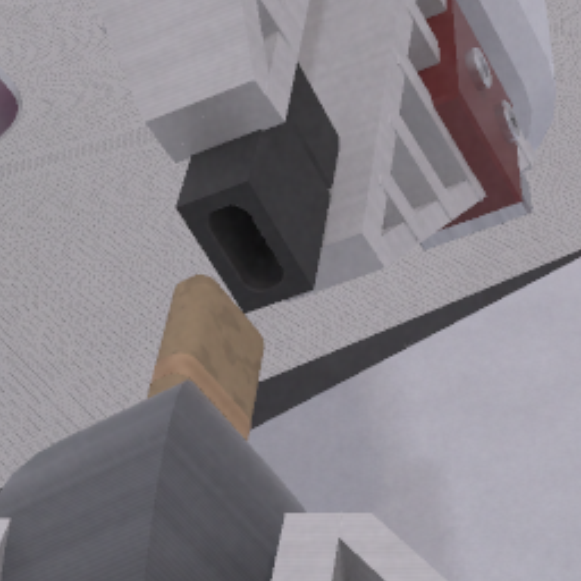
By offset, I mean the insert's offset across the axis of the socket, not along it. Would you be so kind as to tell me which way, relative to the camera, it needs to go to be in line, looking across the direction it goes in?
Away from the camera

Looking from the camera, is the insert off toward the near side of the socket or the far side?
Near side

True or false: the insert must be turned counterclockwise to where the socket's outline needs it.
False

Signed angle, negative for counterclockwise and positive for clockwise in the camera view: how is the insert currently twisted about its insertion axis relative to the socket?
-7°
